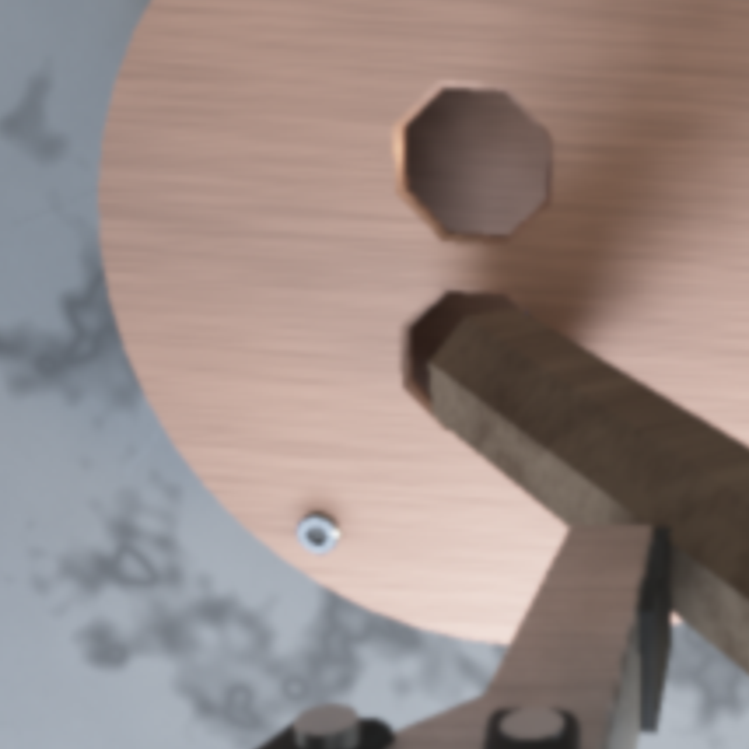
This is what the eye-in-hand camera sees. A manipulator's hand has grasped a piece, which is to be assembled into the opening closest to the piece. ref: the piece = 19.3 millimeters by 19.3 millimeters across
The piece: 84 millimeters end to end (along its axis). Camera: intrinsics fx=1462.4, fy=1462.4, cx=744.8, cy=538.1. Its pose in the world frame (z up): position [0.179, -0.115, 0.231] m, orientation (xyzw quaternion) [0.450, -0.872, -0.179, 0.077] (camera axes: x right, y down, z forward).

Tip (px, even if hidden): (492, 376)
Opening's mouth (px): (475, 361)
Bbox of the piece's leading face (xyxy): [434, 316, 547, 435]
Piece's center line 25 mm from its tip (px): (571, 432)
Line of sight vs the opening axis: 20°
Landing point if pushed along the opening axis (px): (501, 364)
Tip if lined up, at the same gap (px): (466, 374)
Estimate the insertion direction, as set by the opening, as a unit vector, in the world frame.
[0.00, 0.00, -1.00]
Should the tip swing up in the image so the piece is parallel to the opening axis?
No
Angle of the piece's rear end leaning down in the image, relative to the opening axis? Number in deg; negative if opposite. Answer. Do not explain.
3
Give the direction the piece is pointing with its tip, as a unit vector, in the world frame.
[0.37, 0.42, -0.83]
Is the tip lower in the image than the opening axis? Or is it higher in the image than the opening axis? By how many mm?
0.3 mm lower
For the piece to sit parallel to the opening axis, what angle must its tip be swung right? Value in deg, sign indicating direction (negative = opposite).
34
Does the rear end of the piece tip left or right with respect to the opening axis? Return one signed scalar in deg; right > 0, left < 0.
34
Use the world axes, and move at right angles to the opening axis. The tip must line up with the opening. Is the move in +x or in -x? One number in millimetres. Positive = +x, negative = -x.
2.4
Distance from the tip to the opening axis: 3.7 mm
